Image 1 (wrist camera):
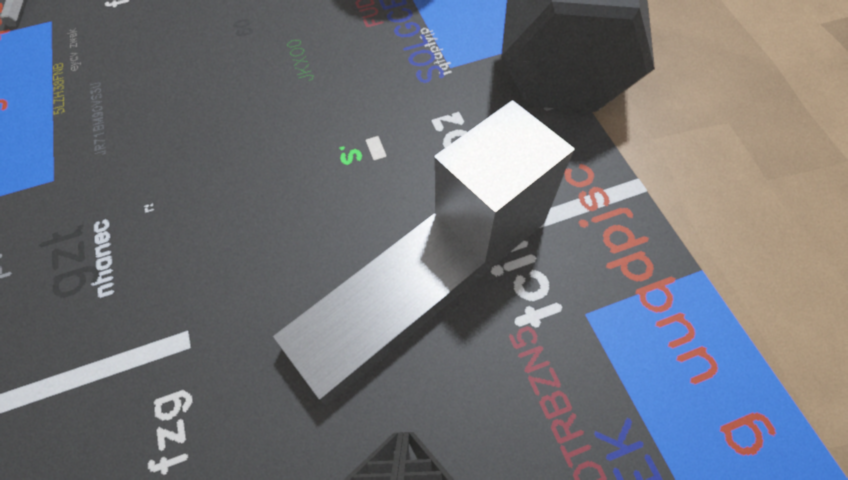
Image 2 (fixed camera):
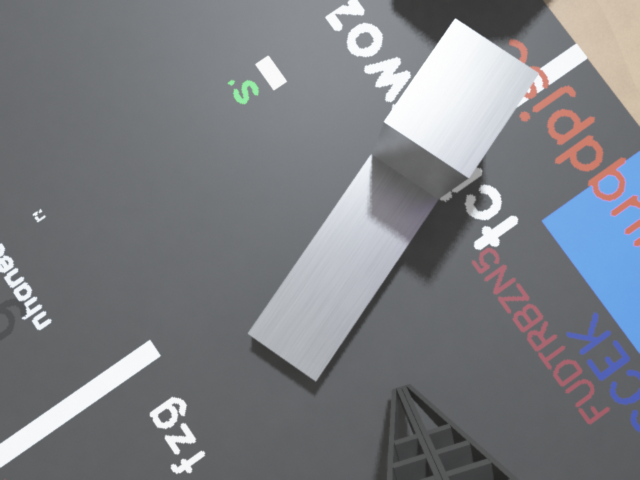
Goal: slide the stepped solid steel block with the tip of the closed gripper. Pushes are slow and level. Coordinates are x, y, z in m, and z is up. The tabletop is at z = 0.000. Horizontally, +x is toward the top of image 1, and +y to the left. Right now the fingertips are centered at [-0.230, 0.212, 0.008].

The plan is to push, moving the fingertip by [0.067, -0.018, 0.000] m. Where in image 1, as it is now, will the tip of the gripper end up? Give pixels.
[453, 257]

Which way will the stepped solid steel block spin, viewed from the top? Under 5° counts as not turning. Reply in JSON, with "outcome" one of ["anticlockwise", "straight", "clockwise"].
{"outcome": "clockwise"}
